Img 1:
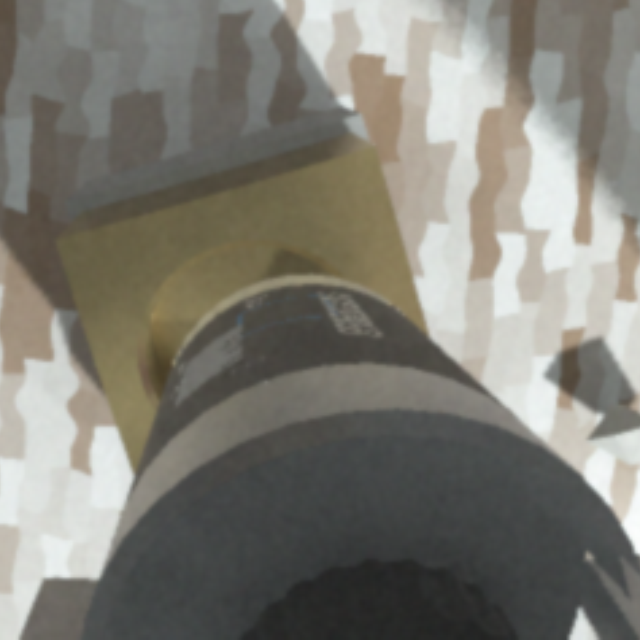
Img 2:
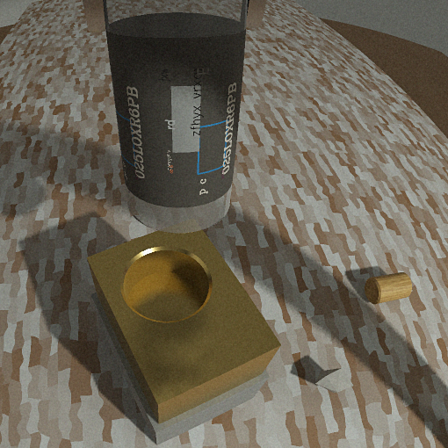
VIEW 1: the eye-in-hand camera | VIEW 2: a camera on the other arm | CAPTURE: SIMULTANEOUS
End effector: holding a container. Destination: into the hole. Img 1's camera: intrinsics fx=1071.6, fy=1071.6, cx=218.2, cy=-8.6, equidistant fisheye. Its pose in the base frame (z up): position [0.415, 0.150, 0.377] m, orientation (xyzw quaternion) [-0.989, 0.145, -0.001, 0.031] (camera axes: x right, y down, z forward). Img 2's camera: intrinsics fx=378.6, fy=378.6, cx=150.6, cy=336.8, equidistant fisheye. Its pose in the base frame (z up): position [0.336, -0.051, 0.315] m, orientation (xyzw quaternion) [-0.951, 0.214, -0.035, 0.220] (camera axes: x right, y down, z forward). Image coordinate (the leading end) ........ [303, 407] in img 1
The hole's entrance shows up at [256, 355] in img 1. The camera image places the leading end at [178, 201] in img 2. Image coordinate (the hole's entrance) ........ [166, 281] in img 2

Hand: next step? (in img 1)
Tilt the container's rear end 5.6° further from the camera, pivoting on its leading end. Shift the container 0.009 m to the left and 0.006 m further from the camera. Then push it straight in.

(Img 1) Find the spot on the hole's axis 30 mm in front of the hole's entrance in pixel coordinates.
[259, 389]

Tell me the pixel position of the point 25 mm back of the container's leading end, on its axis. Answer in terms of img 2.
[178, 162]

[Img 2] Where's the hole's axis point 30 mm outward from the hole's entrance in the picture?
[166, 253]

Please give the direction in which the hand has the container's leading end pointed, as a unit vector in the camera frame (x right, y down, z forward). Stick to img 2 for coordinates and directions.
[0.05, 0.52, 0.86]

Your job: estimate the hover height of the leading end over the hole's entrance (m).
0.065

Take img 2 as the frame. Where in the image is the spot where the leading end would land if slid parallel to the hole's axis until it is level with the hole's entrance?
[175, 271]

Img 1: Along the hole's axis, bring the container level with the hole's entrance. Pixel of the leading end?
[285, 327]
